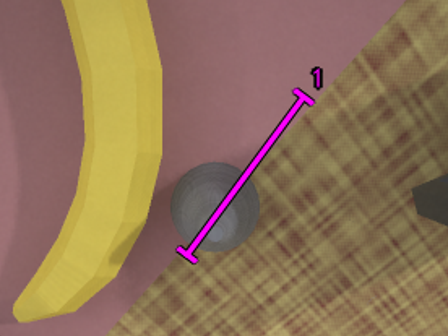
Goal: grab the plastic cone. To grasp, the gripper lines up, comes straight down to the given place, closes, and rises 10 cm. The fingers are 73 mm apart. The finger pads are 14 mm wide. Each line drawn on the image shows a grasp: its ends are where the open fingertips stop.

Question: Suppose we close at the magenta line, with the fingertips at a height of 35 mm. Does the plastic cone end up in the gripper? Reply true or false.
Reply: true
